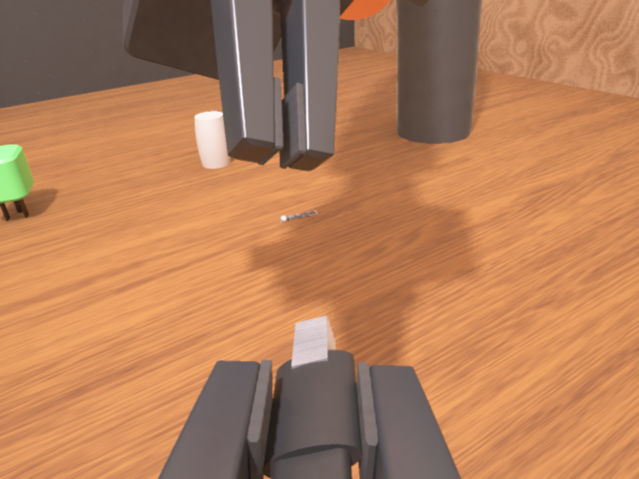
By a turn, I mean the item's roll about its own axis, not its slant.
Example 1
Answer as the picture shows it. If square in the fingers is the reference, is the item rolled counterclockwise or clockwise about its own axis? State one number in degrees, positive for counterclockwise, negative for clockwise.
18

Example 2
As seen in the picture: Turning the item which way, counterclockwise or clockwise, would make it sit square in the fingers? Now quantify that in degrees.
Clockwise, 18 deg

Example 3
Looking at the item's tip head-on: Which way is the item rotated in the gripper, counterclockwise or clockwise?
Clockwise

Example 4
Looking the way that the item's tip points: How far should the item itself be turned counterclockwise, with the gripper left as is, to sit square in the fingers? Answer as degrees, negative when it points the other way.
-18
